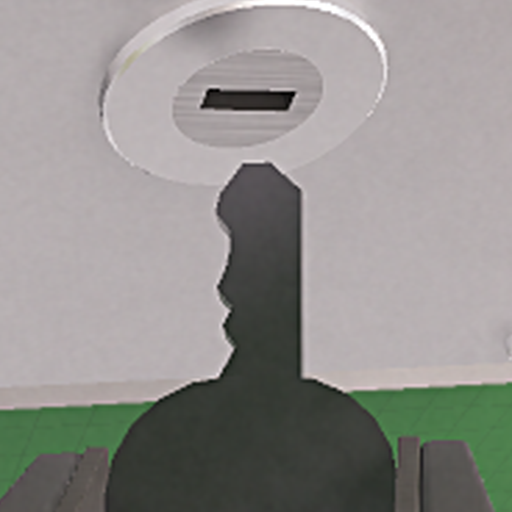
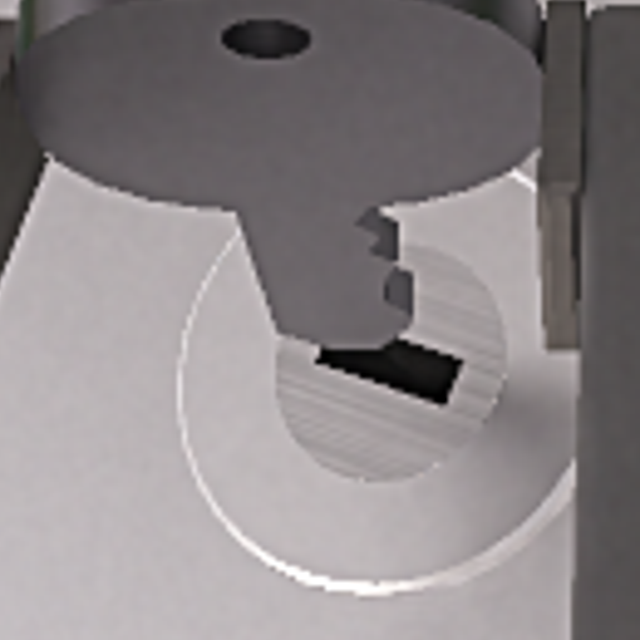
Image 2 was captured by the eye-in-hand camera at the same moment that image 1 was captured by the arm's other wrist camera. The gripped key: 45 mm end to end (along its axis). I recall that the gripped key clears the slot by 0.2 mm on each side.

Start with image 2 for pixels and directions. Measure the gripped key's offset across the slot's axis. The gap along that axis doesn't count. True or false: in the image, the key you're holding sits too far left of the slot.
False
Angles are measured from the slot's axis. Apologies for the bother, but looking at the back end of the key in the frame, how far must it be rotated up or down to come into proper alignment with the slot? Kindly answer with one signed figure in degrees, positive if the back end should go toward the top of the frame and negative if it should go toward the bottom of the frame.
-5°
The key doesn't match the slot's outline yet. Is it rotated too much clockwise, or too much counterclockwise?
It's rotated too much counterclockwise.
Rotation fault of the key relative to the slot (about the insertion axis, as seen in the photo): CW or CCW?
CCW
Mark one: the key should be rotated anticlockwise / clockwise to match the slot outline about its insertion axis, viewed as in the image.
clockwise
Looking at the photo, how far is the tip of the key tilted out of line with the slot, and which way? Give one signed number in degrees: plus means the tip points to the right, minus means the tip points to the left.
-14°
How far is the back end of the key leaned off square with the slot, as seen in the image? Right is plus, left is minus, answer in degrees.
14°
